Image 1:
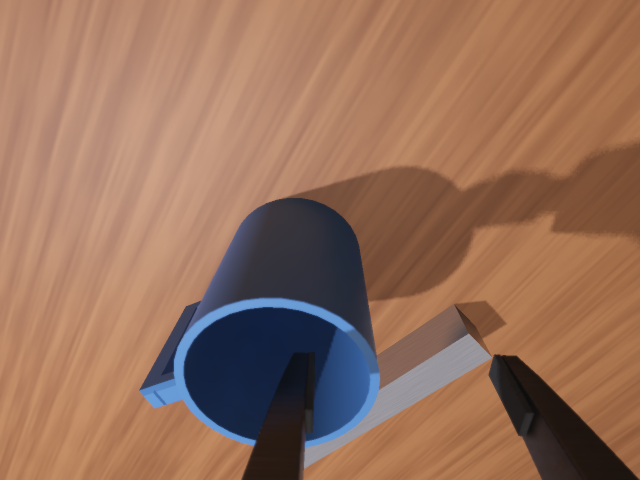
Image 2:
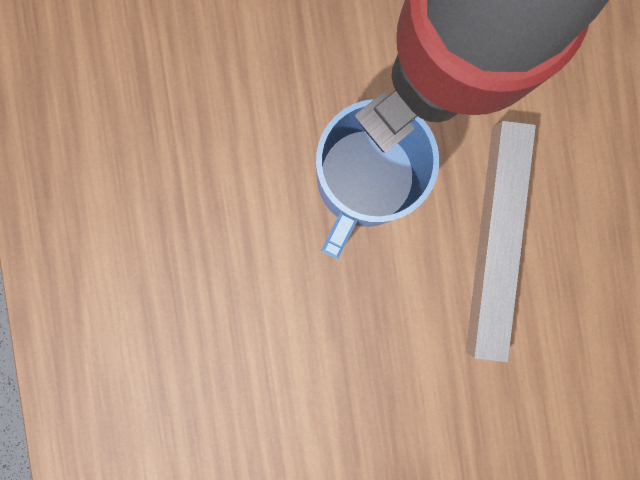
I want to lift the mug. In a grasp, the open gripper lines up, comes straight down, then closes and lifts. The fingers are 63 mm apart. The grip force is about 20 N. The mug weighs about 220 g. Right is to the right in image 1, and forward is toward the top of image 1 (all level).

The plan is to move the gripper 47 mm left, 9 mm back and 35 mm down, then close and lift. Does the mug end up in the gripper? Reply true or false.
false

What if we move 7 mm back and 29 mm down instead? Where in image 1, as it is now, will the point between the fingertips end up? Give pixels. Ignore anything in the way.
[389, 325]

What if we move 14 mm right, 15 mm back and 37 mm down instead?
[414, 328]

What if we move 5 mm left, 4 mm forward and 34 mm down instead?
[377, 298]

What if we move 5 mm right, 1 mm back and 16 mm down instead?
[408, 335]

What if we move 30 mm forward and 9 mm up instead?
[417, 309]

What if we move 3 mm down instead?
[400, 356]

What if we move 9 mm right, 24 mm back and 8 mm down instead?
[417, 393]
